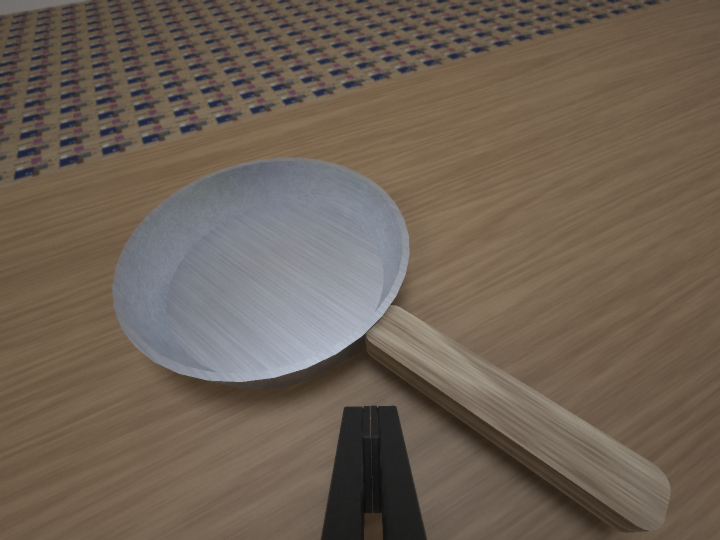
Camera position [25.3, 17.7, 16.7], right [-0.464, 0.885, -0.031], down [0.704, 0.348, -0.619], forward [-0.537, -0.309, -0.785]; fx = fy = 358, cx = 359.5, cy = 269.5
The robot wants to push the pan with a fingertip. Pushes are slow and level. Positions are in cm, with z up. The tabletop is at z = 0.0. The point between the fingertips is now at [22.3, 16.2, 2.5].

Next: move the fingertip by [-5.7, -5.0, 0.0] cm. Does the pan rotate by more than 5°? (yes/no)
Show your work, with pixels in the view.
The push goes from [370, 436] to [332, 278].
In the view, it goes mostly up.
The center of mass is at [286, 276]. Projected to the push's height, it's at [281, 259].
The push's line passes right of the center of mass.
Pushing up, right of the center of mass, turns it counterclockwise.
Answer: yes

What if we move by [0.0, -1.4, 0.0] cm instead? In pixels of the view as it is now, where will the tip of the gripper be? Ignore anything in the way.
[337, 417]

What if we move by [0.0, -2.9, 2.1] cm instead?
[296, 380]

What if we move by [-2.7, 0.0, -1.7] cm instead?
[398, 388]
